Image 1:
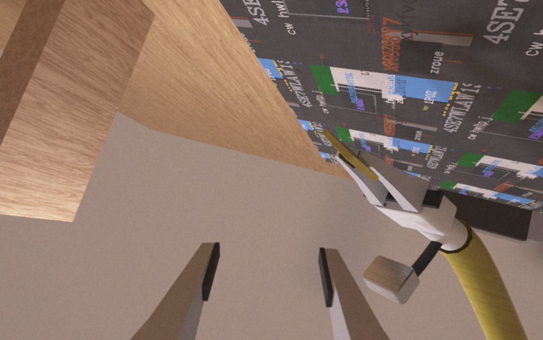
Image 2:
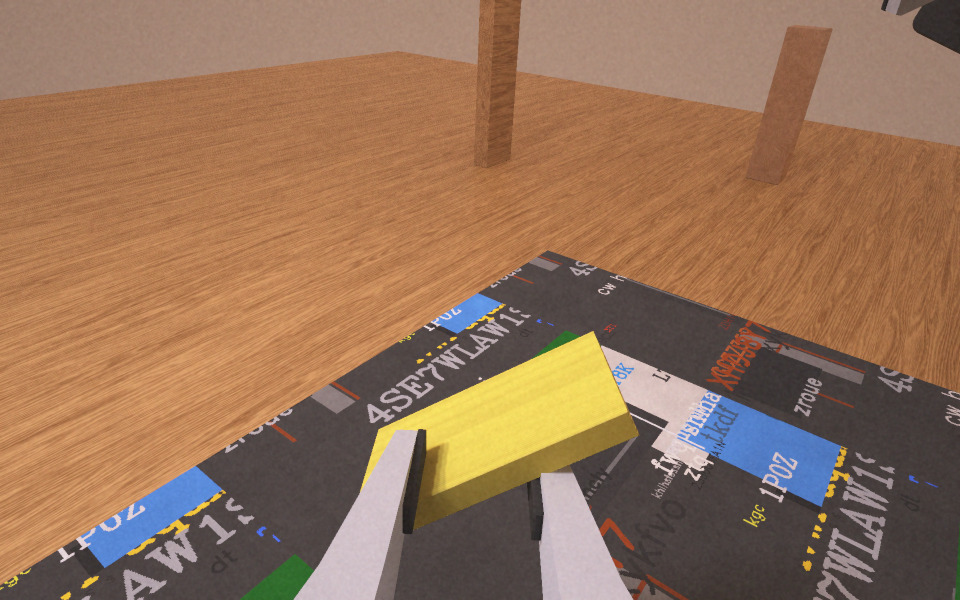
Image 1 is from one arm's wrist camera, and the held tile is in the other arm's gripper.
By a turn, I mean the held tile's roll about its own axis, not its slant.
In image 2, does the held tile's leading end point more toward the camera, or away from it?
away
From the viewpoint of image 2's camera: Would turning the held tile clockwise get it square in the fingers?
yes
